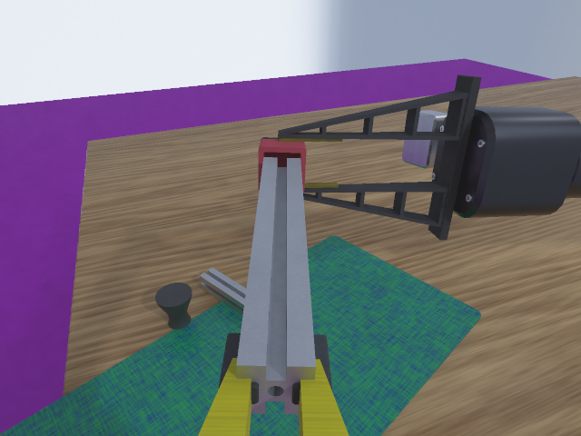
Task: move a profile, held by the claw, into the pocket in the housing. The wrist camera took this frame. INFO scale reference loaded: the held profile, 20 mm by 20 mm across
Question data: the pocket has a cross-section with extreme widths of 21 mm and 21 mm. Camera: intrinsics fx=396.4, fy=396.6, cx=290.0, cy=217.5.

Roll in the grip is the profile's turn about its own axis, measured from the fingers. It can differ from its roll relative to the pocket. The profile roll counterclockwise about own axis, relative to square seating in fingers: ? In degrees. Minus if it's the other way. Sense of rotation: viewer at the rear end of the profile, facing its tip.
0.0
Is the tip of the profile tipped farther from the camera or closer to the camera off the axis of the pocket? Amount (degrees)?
8.0° closer
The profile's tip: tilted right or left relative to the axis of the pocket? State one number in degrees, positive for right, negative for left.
0.0
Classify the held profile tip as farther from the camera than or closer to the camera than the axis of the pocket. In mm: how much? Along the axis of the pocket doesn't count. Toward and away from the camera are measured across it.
0.0 mm
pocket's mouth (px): (281,170)
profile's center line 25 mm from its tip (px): (281,195)
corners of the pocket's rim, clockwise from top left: (263,151), (301,153), (299,188), (263,187)
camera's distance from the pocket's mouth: 22.8 cm
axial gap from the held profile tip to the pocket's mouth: 7.4 mm
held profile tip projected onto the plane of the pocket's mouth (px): (281,170)
